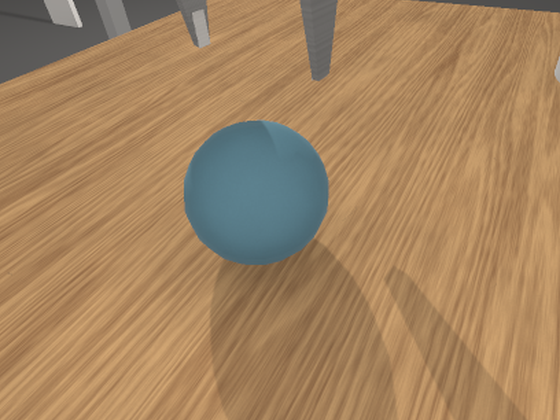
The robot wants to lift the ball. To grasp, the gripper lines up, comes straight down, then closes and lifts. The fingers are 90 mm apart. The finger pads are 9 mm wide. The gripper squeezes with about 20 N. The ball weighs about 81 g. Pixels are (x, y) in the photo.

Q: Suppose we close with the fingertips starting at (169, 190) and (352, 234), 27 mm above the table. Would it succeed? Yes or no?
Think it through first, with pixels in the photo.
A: Way in: clear.
The fingers overlap it by 36 mm from their tips.
Width at the pads: 62 mm
Once gripped, the pads press on it head-on.
Weight: about 81 g
Center of mass: (257, 191), 7 mm horizontally from the middle of where it's gripped
The pads can hold that.
Answer: Yes
